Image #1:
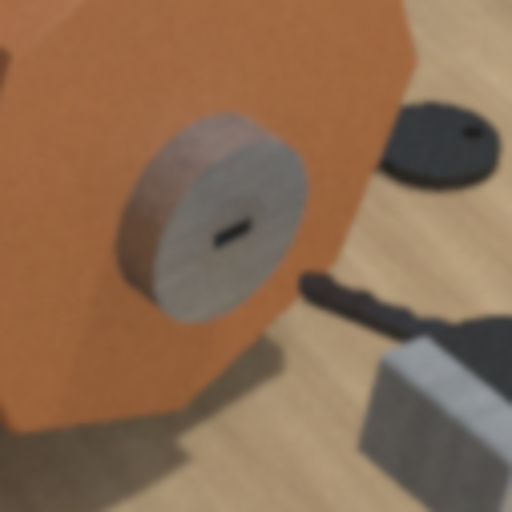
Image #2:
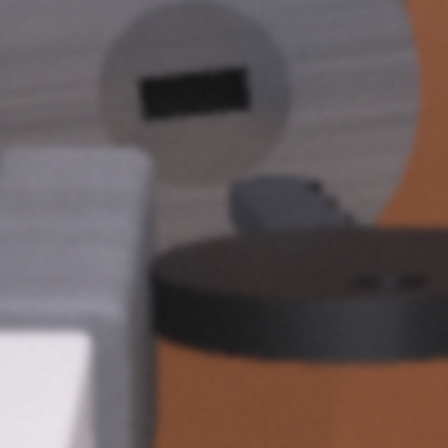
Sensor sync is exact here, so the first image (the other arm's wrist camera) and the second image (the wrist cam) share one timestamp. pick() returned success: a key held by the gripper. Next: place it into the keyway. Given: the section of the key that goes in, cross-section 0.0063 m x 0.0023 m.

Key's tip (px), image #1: (301, 280)
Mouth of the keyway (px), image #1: (232, 233)
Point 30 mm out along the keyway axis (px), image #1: (386, 343)
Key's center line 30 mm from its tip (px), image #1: (482, 357)
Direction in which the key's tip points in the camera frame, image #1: [-0.75, -0.38, 0.54]
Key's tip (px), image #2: (273, 193)
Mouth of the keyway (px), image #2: (194, 94)
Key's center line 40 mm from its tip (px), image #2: (384, 308)
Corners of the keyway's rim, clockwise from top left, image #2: (136, 77), (246, 65), (252, 110), (142, 122)
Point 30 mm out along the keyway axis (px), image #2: (190, 230)
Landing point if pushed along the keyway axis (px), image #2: (271, 150)
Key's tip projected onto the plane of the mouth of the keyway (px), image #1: (253, 245)
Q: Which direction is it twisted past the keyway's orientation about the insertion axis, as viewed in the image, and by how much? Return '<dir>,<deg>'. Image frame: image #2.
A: clockwise,6.1
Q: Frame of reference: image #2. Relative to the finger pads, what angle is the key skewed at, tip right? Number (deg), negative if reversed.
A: -9.5
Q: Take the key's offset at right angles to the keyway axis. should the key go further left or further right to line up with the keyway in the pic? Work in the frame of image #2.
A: further left
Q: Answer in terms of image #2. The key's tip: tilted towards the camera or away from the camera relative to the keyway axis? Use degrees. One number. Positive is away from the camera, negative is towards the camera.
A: +7.6
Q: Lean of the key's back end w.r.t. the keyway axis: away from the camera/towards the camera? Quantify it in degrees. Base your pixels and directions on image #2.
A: Towards, 7.6°
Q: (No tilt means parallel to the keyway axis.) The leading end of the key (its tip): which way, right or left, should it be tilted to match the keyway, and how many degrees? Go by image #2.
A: Right, 7.4°
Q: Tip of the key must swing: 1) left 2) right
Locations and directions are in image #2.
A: 2
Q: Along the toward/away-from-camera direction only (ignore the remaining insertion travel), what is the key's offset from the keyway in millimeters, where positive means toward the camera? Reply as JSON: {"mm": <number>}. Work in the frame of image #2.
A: {"mm": -3.7}
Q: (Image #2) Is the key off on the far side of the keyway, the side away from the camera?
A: Yes
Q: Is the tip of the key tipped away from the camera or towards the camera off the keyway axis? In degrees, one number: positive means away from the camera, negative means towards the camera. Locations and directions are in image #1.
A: -0.7
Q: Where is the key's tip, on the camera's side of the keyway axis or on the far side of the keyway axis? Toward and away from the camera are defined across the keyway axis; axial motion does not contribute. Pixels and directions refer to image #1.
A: Far side
